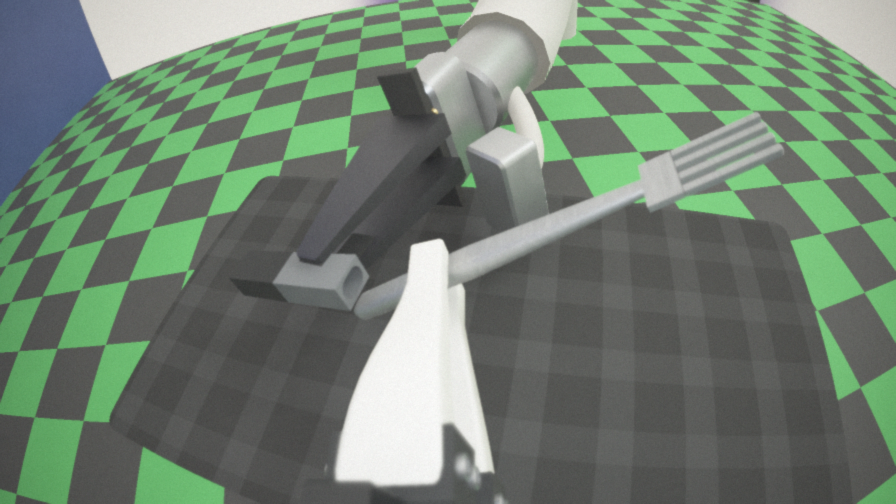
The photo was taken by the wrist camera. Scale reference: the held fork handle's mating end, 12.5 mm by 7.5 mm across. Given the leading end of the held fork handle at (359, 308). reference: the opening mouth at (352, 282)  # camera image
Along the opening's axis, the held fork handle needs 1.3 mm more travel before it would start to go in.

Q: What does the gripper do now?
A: Tilt the held fork handle's rear end 20° down in the image and 15° away from the camera, pivoting on its leading end. Shift the held fork handle 10.1 mm up in the image and 4.4 mm towards the camera. Then slide it straight in.
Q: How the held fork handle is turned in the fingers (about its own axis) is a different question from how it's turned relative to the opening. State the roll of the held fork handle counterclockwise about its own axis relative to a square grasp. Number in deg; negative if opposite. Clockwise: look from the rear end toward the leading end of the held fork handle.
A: -2
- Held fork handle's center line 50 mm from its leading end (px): (453, 269)
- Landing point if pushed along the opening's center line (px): (357, 308)
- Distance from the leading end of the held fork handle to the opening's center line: 11.0 mm
